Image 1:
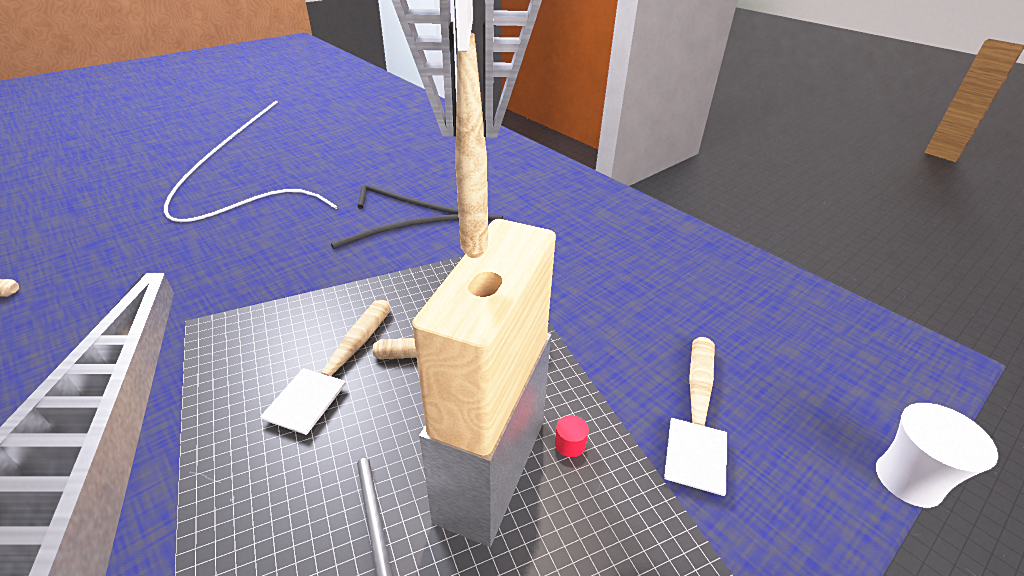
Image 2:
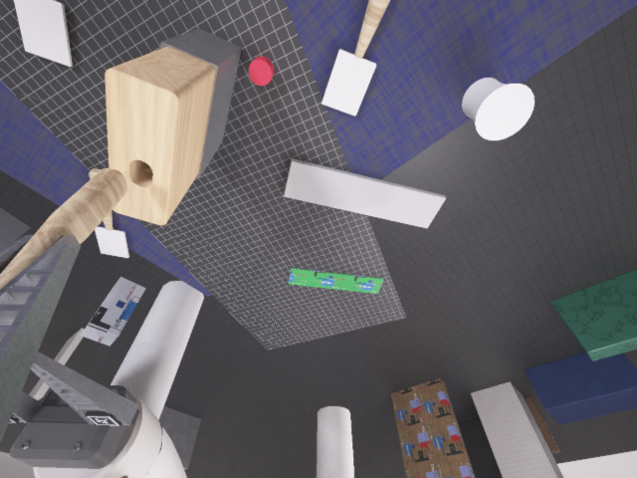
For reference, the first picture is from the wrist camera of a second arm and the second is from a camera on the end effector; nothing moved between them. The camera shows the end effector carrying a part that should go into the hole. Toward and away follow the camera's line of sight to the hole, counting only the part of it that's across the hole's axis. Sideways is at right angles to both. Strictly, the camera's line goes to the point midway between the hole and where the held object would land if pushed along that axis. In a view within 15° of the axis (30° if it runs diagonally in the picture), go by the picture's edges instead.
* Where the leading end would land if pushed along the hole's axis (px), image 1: [475, 277]
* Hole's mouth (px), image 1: [485, 283]
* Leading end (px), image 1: [474, 251]
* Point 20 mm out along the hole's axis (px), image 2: [121, 195]
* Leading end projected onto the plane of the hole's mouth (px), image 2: [130, 166]

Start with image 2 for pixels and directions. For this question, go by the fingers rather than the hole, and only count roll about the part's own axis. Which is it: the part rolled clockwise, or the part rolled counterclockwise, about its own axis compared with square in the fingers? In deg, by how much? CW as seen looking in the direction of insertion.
0°
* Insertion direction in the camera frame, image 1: [-0.02, 0.78, 0.63]

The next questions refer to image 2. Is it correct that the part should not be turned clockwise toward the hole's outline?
No

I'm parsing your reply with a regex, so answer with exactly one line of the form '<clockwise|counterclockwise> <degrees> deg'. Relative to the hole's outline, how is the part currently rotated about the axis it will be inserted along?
counterclockwise 22 deg
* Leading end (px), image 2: [118, 178]

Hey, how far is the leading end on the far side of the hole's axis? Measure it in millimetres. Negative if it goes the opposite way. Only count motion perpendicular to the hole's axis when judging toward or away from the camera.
0.6
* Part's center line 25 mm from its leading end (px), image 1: [472, 190]

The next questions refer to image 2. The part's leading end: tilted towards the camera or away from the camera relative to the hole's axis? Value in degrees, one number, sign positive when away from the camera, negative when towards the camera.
-1
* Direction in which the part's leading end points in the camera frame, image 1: [-0.01, 0.76, 0.65]
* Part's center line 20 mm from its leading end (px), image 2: [93, 202]
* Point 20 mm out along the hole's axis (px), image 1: [484, 238]
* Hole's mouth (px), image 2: [141, 174]
